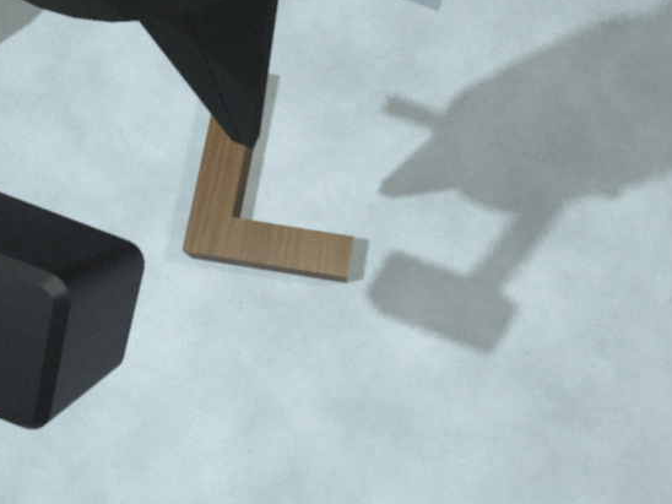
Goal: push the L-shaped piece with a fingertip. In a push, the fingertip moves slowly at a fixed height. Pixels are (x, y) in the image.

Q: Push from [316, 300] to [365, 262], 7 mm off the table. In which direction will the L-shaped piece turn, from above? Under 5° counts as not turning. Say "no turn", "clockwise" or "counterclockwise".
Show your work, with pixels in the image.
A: In the image, it goes mostly right.
The center of mass is at [250, 194].
The push's line passes below the center of mass.
Pushing right, below the center of mass, turns it counterclockwise.
Answer: counterclockwise
